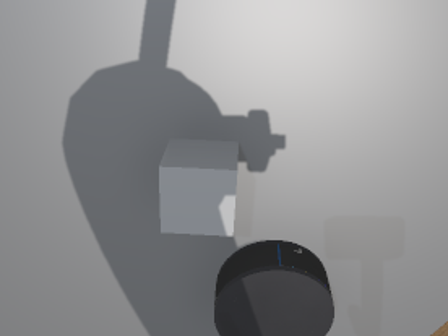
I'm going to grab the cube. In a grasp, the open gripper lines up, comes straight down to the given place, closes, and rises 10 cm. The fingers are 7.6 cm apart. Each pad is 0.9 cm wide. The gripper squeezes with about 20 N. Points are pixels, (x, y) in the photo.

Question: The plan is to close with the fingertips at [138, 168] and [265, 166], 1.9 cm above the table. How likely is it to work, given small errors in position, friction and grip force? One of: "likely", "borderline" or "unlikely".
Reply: likely
